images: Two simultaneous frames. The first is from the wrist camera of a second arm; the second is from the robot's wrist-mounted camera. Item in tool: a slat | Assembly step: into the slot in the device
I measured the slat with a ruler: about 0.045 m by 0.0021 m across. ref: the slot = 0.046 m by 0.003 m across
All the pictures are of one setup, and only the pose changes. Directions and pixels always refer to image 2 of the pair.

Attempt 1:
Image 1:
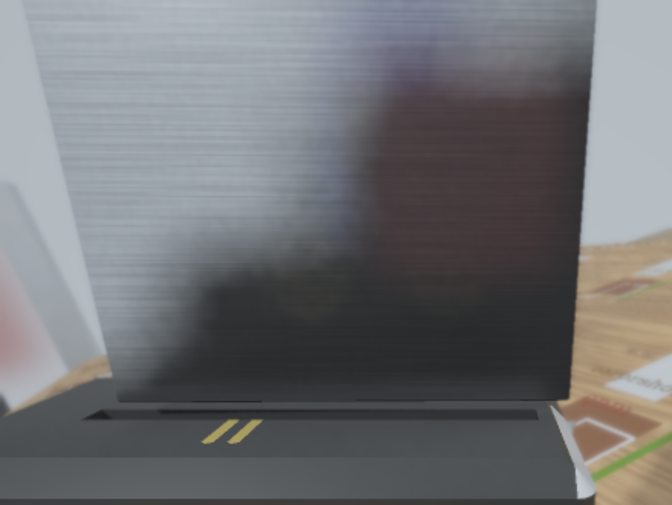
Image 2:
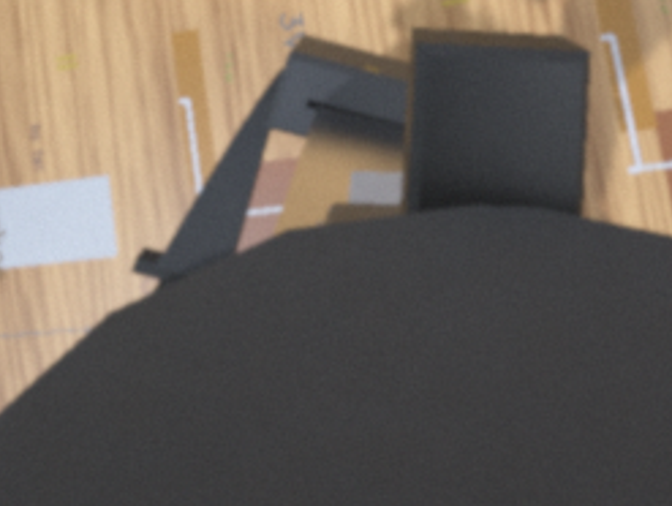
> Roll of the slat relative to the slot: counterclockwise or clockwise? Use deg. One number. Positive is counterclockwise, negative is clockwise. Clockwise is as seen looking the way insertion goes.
+1
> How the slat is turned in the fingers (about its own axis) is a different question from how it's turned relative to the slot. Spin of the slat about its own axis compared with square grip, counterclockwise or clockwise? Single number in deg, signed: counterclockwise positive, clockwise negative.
-11
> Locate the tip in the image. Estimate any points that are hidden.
(380, 123)
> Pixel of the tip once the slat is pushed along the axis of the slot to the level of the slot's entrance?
(380, 122)
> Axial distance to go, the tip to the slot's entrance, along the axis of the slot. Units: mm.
1.7 mm

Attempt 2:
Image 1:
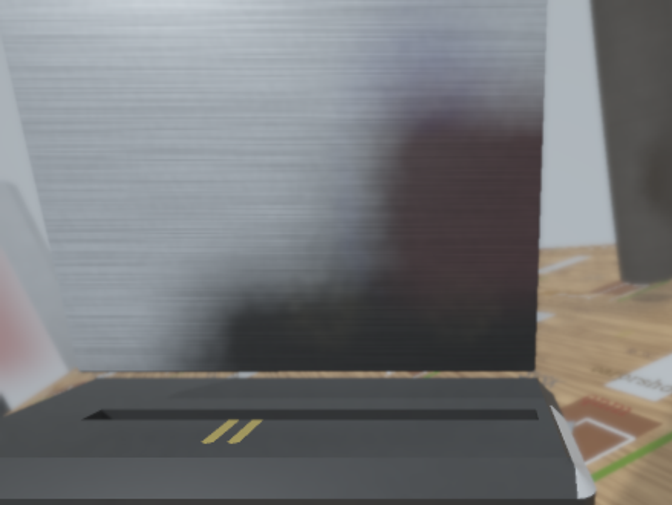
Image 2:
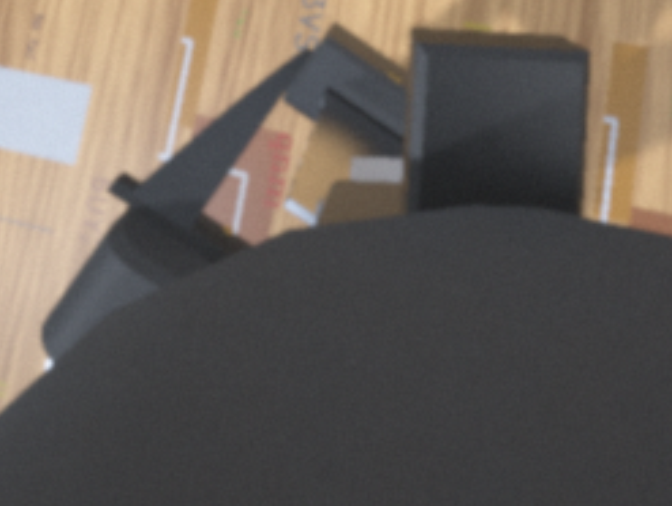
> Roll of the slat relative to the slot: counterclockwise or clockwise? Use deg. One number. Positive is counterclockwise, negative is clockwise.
0
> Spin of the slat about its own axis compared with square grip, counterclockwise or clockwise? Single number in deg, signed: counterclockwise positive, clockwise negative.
-31
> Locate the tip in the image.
(379, 130)
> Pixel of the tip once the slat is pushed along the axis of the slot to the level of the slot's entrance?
(379, 126)
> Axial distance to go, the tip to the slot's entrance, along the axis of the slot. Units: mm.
4.8 mm

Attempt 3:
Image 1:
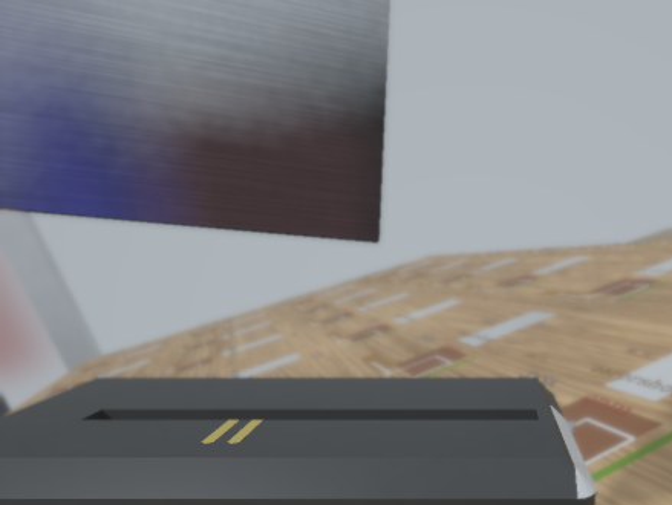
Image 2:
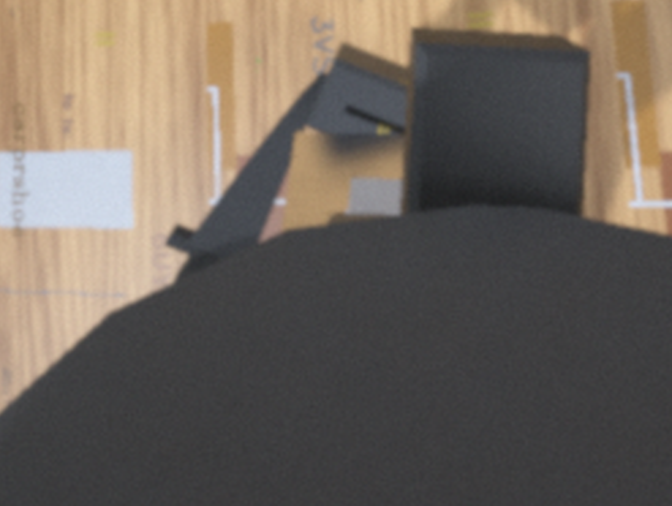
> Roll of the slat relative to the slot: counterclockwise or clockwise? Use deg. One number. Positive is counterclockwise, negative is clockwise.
+19
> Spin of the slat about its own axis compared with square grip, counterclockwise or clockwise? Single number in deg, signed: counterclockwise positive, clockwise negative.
0
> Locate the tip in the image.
(361, 136)
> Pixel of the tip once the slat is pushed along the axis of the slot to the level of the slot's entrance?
(363, 120)
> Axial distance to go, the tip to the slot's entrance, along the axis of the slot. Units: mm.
19.1 mm

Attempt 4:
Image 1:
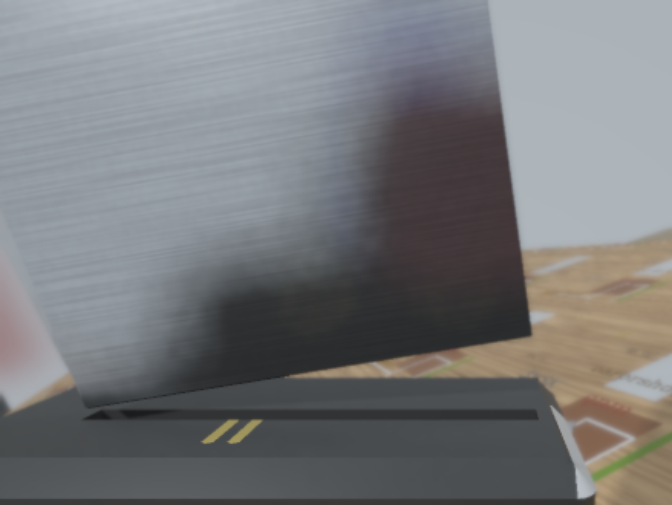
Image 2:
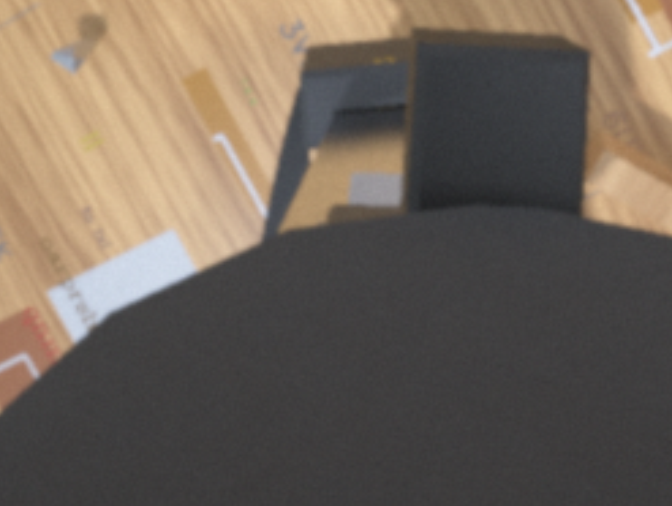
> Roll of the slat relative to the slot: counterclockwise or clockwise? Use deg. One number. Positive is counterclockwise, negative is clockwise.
+1
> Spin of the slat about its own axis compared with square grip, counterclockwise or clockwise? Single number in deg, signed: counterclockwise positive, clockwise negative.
+7
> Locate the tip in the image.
(399, 113)
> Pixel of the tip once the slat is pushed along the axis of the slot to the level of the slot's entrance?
(398, 108)
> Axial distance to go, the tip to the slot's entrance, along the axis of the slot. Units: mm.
4.7 mm

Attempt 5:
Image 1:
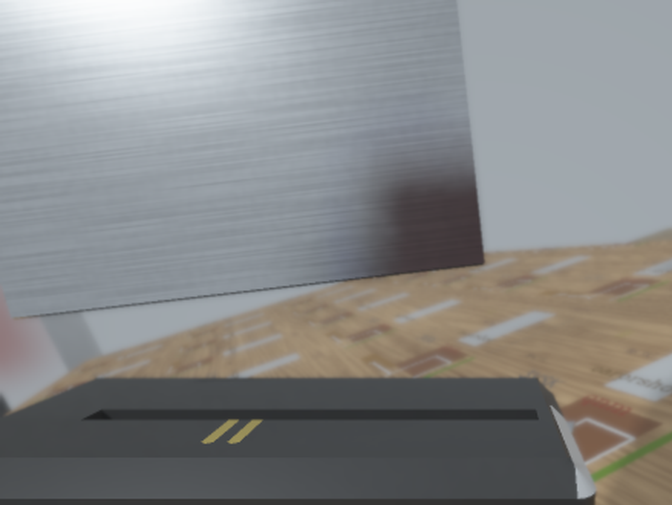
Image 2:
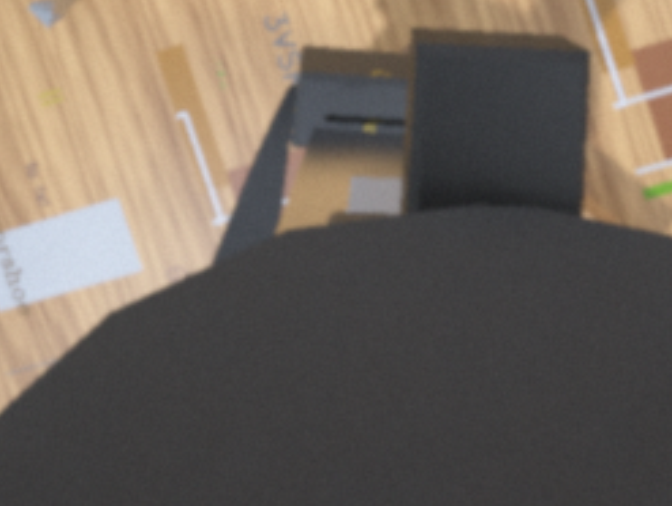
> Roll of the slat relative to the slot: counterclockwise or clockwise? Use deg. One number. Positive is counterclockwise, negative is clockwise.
+1
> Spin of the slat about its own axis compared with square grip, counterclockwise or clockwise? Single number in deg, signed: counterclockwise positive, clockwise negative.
-2
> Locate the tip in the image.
(378, 134)
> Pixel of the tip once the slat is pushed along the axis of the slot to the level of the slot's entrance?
(374, 121)
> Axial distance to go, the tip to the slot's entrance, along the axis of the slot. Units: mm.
12.6 mm
